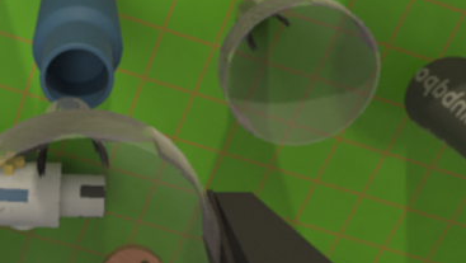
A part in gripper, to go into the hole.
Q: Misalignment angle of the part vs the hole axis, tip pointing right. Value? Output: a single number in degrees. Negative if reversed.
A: -3

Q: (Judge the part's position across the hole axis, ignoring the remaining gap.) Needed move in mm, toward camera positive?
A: 5 mm

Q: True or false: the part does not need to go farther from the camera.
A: True

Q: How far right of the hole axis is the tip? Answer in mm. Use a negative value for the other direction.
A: -2

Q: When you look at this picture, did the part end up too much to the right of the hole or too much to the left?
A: left

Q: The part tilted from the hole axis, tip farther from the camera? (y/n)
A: yes

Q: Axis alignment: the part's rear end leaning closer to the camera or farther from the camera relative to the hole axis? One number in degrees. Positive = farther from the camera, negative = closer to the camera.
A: -5

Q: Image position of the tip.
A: (68,120)

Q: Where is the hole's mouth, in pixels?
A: (76,79)

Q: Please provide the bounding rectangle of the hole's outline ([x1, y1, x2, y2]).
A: [44, 48, 109, 108]

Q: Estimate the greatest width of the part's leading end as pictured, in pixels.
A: 50 px

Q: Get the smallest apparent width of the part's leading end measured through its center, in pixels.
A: 46 px

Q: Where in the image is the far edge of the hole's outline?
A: (75,108)

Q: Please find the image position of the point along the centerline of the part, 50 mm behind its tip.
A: (79,229)

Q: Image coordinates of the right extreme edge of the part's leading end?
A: (93,120)

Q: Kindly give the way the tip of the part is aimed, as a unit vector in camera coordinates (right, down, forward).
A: [-0.06, -0.29, 0.96]

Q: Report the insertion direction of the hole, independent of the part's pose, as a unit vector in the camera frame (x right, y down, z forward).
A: [0.00, -0.37, 0.93]

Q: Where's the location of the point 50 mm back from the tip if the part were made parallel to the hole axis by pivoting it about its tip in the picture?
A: (62,251)

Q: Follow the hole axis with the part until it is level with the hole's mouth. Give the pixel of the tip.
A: (69,97)
